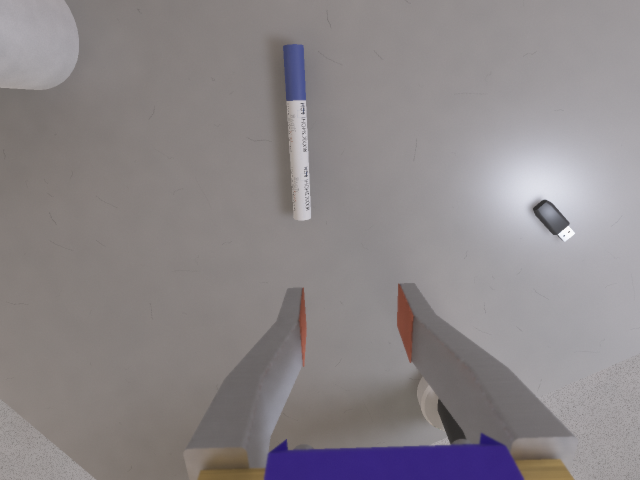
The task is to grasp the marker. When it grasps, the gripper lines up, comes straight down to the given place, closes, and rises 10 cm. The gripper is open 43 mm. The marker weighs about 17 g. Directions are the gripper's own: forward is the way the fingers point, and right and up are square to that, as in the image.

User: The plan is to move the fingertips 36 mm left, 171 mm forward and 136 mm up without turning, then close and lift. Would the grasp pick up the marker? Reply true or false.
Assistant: true
